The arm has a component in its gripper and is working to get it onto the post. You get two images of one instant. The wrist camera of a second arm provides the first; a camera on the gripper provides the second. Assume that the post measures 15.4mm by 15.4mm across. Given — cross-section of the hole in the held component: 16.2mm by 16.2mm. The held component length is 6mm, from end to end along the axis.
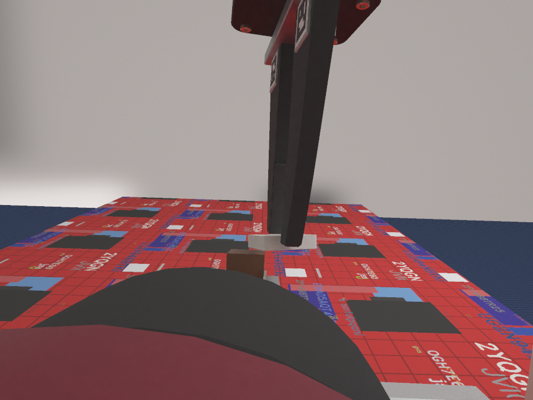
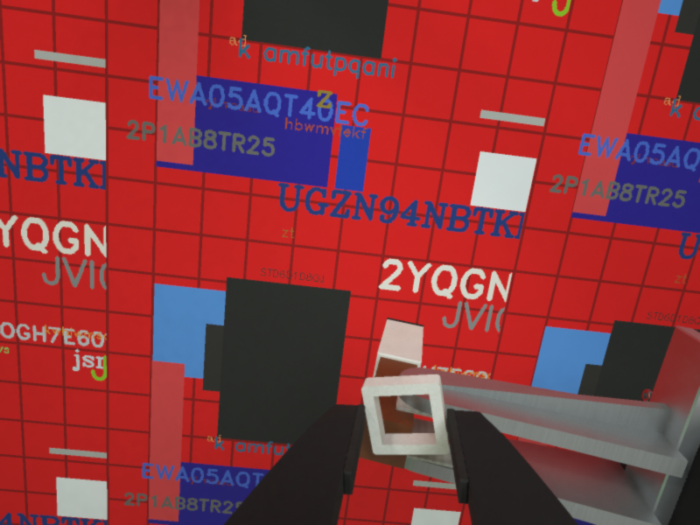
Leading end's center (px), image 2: x=407, y=409
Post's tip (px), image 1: x=246, y=251

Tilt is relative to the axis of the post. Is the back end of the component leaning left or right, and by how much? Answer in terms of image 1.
Left, 3°

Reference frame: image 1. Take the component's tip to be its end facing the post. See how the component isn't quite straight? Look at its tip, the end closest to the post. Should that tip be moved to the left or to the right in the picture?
Left
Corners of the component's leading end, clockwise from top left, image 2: x=364, y=377, x=440, y=373, x=449, y=442, x=376, y=443
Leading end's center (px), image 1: x=280, y=248
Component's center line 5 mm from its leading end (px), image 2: x=405, y=419
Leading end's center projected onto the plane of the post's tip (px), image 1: x=280, y=254

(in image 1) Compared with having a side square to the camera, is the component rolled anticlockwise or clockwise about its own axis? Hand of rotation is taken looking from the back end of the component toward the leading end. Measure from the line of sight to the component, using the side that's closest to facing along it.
Anticlockwise

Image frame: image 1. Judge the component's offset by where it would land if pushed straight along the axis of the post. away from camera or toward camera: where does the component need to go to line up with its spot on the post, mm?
away from camera, 5 mm

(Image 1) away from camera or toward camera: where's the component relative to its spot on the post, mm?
toward camera, 5 mm
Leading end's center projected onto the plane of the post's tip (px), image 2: x=407, y=405
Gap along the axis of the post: 3 mm

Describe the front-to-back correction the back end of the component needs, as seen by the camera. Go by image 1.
Leaning toward the camera

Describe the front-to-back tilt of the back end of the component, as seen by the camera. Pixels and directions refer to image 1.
Leaning away from the camera
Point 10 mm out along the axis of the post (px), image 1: x=247, y=228
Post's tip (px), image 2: x=384, y=442
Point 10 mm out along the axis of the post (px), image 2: x=380, y=462

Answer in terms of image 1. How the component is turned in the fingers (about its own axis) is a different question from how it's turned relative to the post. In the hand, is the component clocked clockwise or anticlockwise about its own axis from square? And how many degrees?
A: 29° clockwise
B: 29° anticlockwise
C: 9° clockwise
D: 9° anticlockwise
D
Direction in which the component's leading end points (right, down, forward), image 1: [0.01, 1.00, -0.07]

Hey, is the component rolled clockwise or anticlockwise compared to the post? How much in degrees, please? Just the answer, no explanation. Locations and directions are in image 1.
Anticlockwise, 19°
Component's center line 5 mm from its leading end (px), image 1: x=280, y=236
